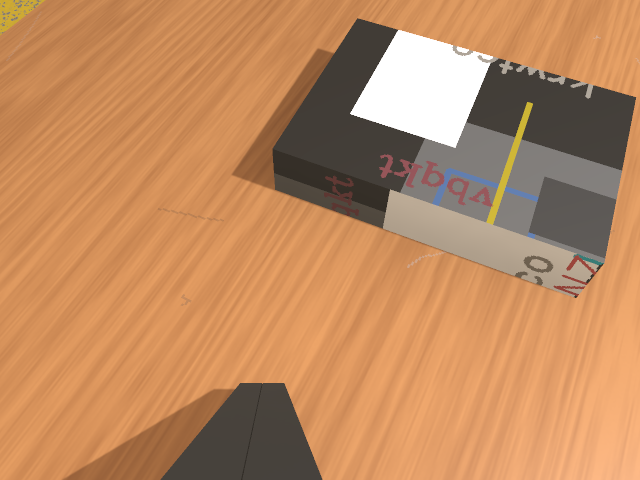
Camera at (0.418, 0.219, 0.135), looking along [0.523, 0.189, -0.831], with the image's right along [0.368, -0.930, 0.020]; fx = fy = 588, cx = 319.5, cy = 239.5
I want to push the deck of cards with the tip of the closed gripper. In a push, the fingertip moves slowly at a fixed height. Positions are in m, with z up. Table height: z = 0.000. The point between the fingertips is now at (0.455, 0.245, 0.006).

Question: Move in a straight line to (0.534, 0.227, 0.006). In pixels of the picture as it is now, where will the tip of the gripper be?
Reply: (433, 171)

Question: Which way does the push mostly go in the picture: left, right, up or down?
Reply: up

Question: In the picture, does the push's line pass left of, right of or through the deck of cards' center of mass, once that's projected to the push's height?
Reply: Through it

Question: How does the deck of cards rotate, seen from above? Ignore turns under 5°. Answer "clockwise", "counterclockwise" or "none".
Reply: none

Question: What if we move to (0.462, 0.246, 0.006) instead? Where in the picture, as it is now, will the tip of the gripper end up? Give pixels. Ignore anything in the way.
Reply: (270, 368)

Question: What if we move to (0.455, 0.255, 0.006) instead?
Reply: (220, 380)
